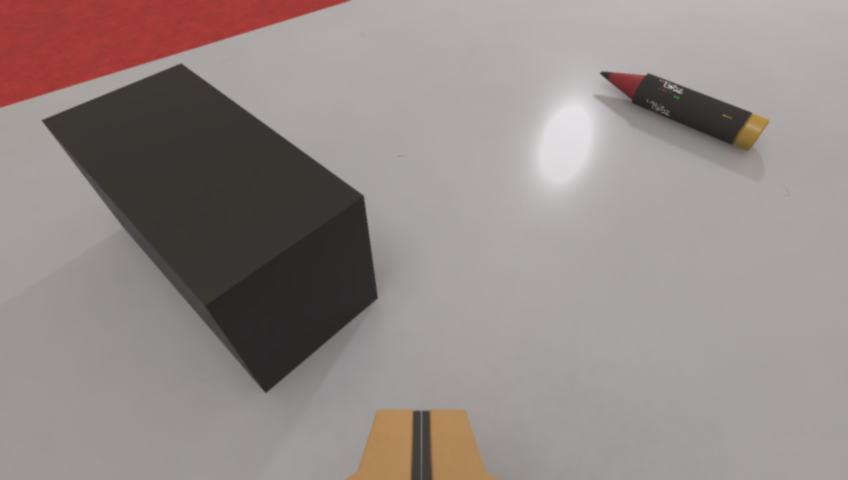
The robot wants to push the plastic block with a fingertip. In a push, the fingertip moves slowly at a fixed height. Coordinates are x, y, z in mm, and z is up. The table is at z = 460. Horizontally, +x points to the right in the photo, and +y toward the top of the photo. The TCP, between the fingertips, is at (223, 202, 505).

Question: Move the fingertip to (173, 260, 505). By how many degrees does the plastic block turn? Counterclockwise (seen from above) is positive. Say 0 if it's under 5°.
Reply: 0

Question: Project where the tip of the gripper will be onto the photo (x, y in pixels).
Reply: (260, 249)

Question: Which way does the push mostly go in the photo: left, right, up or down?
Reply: up
